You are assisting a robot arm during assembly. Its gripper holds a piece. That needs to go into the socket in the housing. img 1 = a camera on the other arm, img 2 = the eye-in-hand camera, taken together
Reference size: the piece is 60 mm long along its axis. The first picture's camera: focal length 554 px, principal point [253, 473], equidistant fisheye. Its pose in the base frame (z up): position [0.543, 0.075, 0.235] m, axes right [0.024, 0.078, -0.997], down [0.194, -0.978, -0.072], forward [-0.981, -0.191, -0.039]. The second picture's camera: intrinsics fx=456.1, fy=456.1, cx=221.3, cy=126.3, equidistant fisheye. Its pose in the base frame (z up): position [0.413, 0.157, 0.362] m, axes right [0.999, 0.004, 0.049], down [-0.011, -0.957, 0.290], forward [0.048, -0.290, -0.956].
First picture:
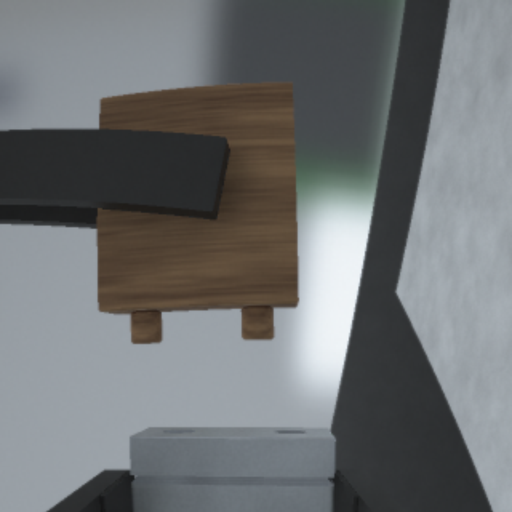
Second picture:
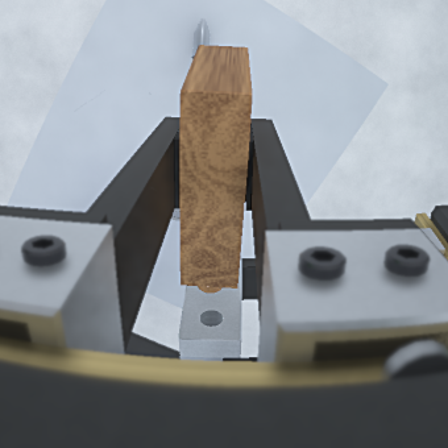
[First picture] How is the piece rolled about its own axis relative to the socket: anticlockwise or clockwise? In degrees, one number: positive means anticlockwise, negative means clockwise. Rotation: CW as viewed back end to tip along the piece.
0

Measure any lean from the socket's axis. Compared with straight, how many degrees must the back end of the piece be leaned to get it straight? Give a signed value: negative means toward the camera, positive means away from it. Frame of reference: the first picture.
+2°

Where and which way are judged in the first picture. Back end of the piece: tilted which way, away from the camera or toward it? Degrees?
Toward the camera, 2°

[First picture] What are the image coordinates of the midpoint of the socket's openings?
[234, 431]

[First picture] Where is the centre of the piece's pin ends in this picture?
[201, 341]

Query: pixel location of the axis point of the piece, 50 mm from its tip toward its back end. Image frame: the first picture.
[198, 134]

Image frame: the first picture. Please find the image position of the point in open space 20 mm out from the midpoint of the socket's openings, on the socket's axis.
[233, 344]

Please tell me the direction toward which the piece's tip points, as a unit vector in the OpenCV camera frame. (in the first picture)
[0.02, 0.97, 0.23]

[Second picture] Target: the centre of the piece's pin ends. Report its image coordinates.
[212, 258]

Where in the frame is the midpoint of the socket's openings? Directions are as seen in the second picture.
[213, 292]

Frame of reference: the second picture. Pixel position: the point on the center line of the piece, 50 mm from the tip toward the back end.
[218, 101]

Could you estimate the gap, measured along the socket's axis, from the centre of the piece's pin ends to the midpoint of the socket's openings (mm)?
21 mm

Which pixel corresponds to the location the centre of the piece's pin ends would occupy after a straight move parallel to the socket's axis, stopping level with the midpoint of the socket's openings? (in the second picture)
[212, 306]

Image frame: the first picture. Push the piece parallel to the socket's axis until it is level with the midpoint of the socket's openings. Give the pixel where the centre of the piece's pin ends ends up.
[202, 431]

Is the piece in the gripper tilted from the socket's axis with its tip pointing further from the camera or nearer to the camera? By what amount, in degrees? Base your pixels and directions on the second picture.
further, 1 deg
